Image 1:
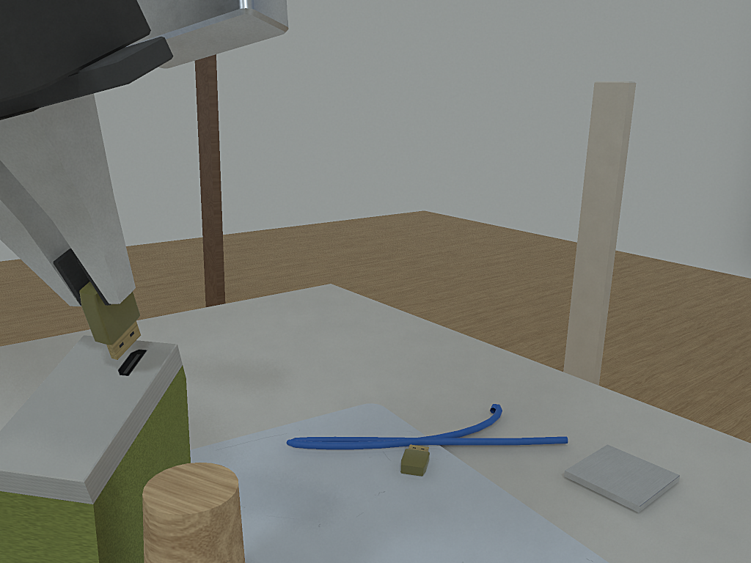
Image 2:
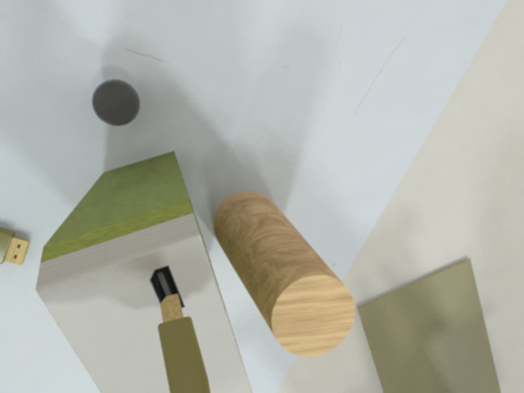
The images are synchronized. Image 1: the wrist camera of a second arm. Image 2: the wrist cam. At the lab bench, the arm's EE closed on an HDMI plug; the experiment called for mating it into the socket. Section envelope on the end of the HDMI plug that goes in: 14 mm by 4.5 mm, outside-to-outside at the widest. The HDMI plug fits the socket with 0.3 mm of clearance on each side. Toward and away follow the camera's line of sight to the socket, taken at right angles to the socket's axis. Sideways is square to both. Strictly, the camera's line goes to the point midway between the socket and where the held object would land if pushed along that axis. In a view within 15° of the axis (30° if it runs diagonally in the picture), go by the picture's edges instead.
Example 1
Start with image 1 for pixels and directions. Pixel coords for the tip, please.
(124, 346)
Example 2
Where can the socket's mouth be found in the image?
(131, 362)
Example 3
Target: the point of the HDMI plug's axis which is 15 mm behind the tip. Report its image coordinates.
(114, 316)
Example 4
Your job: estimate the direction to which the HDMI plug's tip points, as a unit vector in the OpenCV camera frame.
[0.03, 0.79, 0.62]
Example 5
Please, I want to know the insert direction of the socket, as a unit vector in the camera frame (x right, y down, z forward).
[0.04, 0.83, 0.55]
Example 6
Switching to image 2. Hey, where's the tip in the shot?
(171, 315)
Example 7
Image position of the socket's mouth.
(166, 290)
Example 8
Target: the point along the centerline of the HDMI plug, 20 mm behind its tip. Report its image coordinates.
(187, 384)
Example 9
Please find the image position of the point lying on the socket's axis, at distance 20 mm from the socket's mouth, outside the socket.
(176, 348)
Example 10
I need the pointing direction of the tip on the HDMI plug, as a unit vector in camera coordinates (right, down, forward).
[-0.32, -0.53, 0.78]
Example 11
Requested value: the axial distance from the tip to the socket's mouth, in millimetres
8 mm
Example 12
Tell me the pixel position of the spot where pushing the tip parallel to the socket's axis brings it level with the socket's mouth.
(167, 293)
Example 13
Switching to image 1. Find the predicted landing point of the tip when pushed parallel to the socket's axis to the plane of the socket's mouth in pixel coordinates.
(130, 363)
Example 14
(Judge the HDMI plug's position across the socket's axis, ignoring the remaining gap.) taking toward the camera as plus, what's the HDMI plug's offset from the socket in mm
+1 mm
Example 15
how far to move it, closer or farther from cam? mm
farther, 1 mm
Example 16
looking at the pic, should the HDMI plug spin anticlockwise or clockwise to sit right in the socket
anticlockwise
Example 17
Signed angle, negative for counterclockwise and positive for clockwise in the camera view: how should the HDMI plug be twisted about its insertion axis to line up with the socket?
-10.2°
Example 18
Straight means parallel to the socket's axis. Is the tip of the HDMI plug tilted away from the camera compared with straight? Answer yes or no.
yes
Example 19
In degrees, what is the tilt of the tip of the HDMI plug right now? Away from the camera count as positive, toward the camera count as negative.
+4.2°
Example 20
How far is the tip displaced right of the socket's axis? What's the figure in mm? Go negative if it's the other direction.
-1
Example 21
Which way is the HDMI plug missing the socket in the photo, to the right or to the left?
It's missing it to the left.
